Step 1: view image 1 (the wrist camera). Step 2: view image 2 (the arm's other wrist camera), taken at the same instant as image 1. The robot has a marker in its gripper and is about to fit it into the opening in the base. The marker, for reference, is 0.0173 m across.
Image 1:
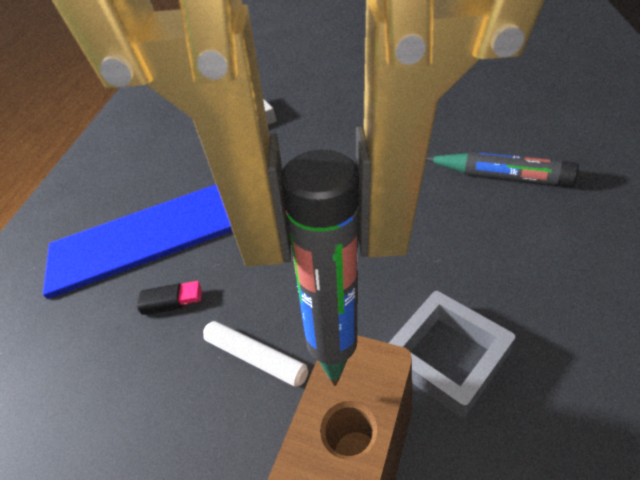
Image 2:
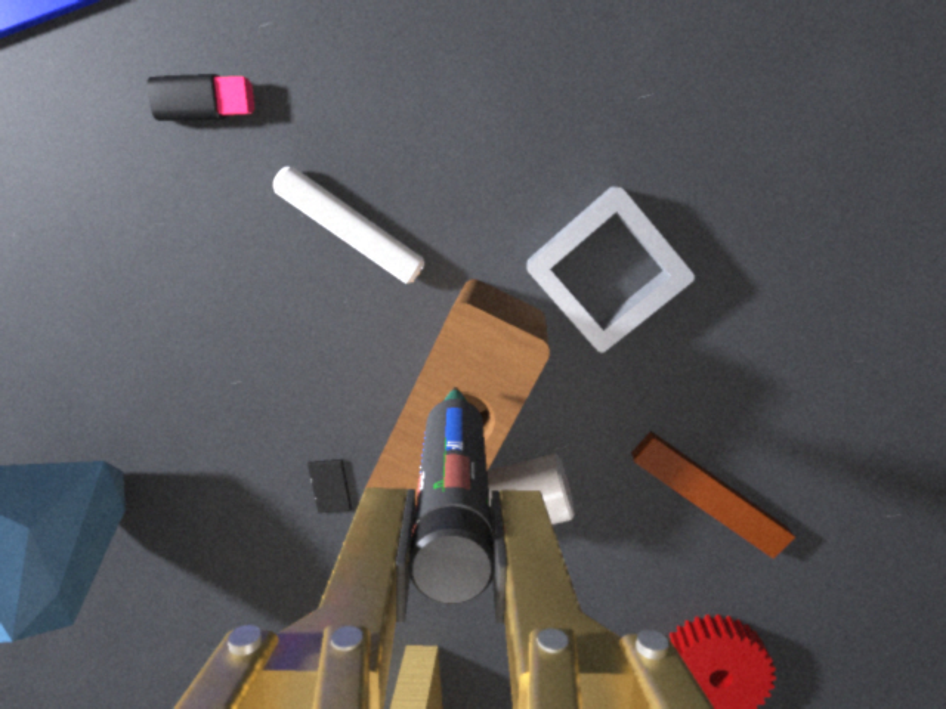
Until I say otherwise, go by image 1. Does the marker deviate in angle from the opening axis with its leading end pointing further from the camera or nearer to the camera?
Further
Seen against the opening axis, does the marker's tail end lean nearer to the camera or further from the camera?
Nearer
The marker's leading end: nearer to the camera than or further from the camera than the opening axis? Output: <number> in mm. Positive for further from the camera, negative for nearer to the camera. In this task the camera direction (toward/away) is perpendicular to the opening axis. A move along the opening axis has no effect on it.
15.1
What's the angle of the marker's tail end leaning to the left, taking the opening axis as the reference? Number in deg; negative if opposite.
-6
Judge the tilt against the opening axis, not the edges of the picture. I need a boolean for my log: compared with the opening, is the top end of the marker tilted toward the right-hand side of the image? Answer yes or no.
yes
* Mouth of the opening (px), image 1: (348, 429)
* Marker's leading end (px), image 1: (335, 383)
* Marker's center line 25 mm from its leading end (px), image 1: (332, 352)
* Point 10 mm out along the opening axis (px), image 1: (345, 419)
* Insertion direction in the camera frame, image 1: [0.16, 0.68, 0.72]
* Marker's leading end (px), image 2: (455, 389)
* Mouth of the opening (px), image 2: (465, 419)
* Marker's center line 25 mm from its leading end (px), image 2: (455, 415)
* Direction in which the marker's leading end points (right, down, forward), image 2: [-0.02, -0.29, 0.96]
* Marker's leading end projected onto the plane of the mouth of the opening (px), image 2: (458, 381)
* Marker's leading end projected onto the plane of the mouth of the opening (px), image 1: (337, 392)
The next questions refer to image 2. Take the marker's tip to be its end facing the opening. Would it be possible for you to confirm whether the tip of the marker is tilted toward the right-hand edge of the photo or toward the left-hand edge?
It is tilted toward the left-hand edge.
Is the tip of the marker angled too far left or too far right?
Too far left
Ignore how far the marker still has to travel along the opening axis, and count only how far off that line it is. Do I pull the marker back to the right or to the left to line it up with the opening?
right
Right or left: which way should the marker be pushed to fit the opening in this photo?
It should be pushed to the right.
